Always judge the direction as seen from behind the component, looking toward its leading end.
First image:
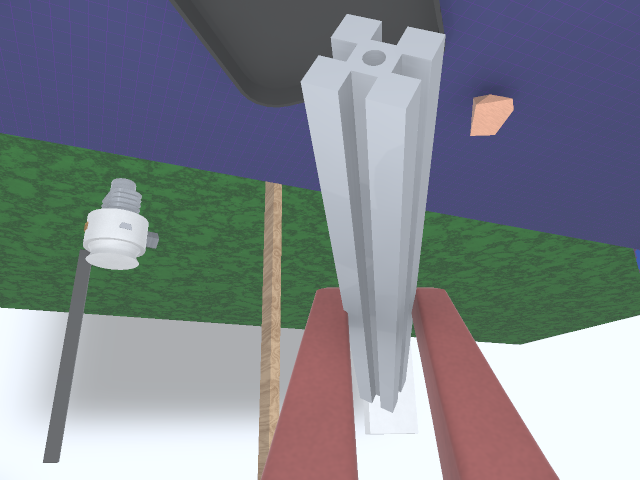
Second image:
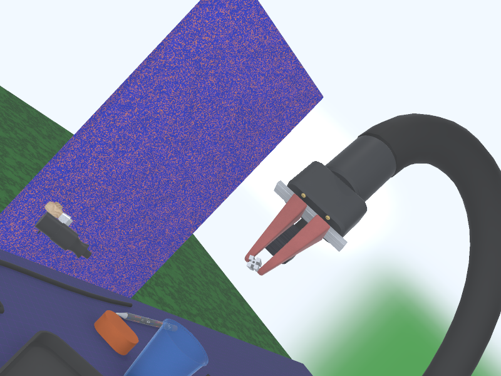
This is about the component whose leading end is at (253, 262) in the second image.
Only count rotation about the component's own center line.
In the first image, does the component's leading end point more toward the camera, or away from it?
Away
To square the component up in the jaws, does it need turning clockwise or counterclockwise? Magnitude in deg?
Counterclockwise, 26°
